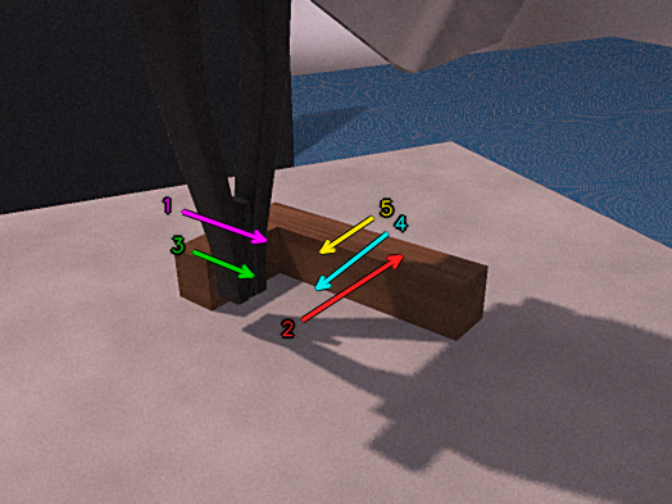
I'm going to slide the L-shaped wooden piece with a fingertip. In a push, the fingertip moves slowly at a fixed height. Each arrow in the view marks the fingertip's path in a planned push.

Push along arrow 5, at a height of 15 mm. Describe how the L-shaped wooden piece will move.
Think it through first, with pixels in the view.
The push goes from [371, 218] to [322, 251].
In the view, it goes mostly left.
The center of mass is at [319, 262]. Projected to the push's height, it's at [318, 253].
The push's line passes through the center of mass.
Pushing left, through the center of mass, slides it with almost no turn.
Answer: It slides along with almost no turn.
